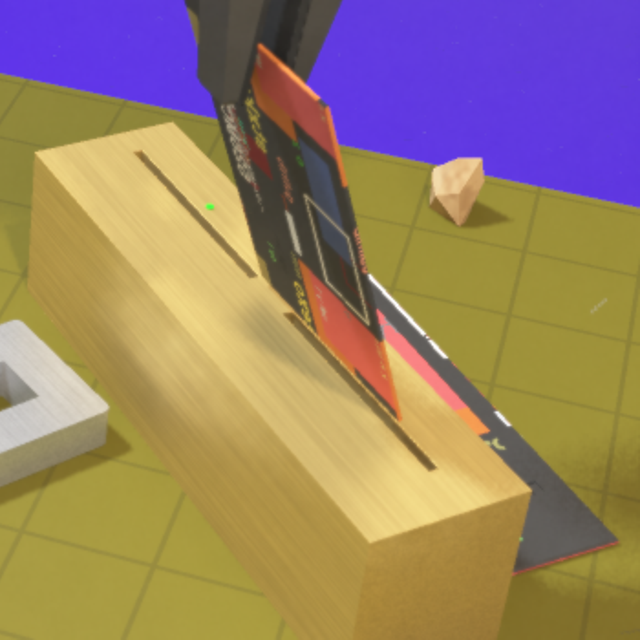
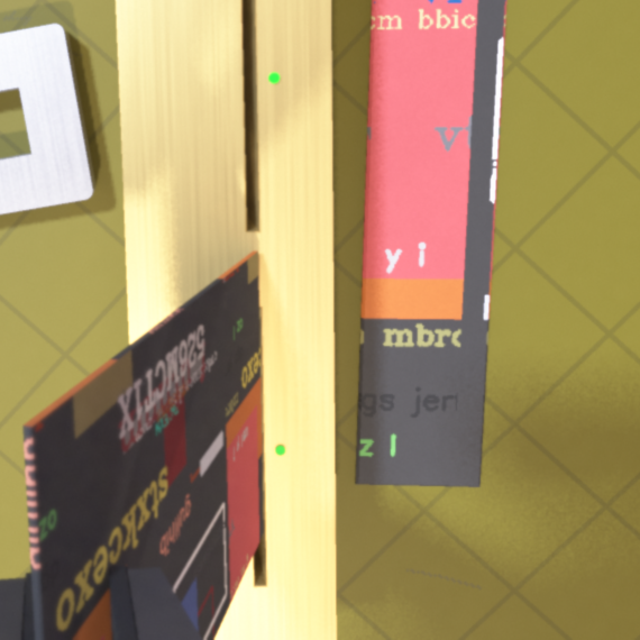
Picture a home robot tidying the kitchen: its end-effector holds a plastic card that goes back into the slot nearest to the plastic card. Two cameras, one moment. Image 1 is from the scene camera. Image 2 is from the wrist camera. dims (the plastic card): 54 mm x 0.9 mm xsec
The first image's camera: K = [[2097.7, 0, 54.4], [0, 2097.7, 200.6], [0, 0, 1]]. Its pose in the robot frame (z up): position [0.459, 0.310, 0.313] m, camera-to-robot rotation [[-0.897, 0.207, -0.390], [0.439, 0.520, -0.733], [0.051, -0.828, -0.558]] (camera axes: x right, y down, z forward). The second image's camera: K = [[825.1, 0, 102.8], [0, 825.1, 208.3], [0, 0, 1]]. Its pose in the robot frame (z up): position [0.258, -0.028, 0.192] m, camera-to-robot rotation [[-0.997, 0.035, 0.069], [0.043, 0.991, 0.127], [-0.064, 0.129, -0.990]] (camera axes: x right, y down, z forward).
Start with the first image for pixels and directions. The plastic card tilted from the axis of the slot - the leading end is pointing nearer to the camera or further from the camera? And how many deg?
13° further
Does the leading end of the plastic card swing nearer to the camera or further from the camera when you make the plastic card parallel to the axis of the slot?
nearer
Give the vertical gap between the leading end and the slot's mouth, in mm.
2.3
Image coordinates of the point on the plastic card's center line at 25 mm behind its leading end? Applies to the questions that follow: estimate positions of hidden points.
[307, 263]
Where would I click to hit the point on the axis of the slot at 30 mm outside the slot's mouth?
[377, 270]
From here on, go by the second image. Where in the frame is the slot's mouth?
[257, 450]
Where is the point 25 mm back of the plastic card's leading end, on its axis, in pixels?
[222, 447]
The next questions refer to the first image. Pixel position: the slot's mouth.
[357, 387]
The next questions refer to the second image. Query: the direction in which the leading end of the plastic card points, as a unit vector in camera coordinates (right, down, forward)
[0.40, -0.13, 0.91]
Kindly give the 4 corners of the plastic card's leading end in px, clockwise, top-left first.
[253, 258], [258, 258], [263, 525], [259, 524]
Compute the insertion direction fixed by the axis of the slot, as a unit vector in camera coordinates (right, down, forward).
[0.06, -0.13, 0.99]
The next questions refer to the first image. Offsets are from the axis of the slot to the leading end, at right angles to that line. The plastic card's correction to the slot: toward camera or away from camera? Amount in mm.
Toward camera, 9.5 mm.
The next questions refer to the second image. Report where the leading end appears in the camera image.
[258, 394]
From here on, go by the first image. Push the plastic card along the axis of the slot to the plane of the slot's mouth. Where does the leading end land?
[327, 354]
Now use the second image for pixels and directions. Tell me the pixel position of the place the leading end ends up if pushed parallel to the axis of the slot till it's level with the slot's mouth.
[257, 389]
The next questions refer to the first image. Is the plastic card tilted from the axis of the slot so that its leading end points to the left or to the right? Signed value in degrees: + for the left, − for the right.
-16
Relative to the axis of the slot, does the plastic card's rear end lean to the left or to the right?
left
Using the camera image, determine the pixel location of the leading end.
[329, 345]
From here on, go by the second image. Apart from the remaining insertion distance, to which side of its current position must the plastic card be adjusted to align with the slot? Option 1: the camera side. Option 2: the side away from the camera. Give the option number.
2
